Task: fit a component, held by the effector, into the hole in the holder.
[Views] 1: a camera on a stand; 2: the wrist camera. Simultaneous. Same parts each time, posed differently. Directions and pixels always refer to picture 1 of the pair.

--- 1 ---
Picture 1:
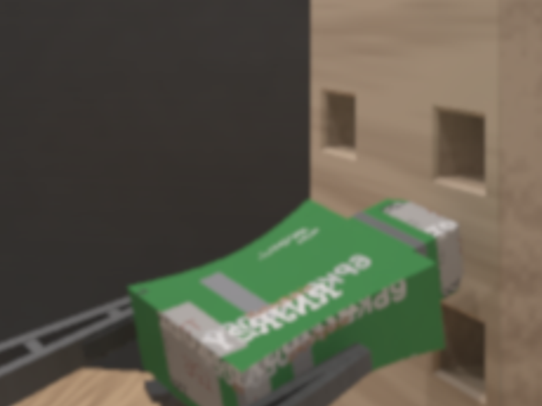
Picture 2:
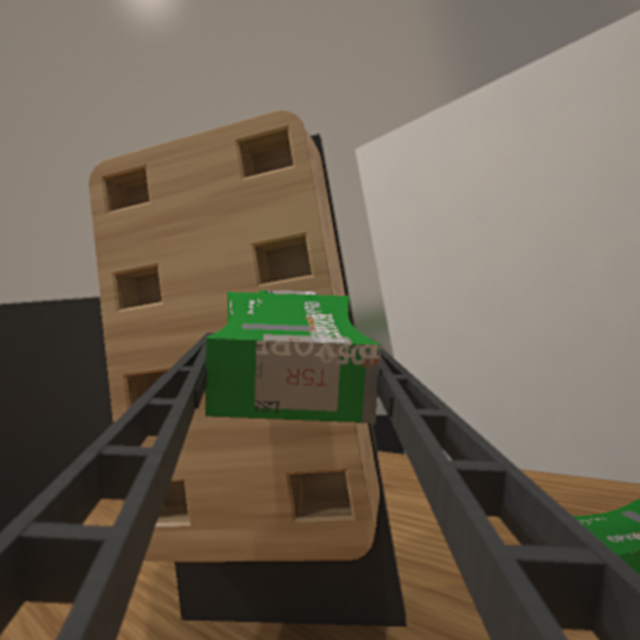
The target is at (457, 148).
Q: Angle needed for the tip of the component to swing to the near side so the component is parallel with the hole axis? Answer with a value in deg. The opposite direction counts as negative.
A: 9.4
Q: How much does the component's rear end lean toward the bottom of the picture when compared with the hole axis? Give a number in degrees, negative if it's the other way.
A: 19.0
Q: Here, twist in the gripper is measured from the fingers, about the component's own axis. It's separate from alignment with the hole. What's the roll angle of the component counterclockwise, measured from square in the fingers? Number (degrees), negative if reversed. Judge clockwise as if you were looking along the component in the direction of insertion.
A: 0.0
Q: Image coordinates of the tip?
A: (434, 236)
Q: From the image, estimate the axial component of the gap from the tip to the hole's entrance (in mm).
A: 5 mm

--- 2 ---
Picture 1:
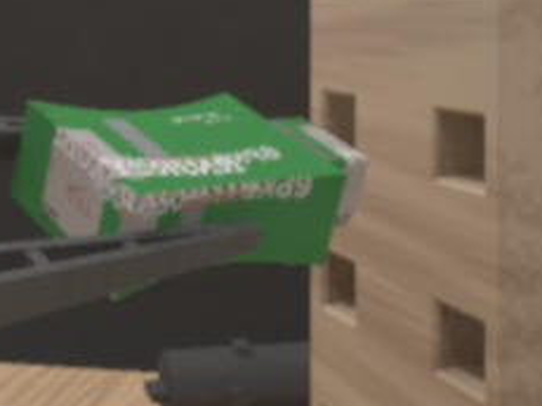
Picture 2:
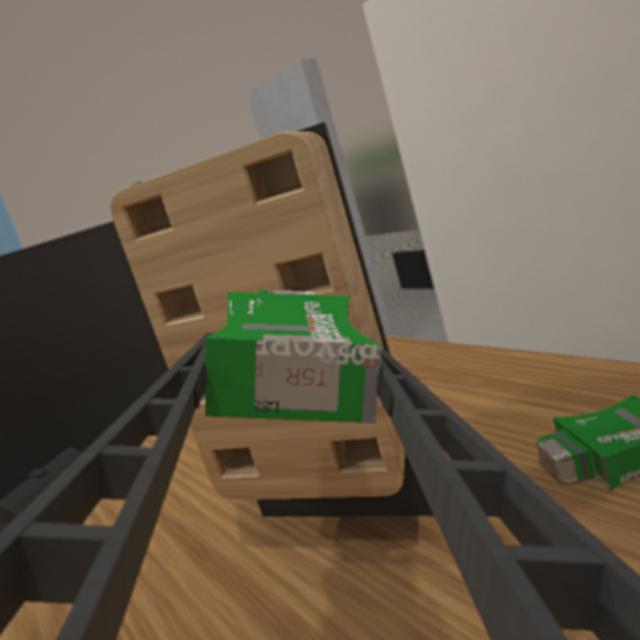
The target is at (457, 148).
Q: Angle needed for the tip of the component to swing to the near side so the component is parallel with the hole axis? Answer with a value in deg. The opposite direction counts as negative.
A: 18.3
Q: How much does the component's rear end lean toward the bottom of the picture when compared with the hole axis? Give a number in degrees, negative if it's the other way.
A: 1.7
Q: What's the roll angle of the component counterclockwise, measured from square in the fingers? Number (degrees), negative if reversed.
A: 0.0
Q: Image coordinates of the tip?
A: (337, 169)
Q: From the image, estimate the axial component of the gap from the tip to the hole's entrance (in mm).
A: 27 mm
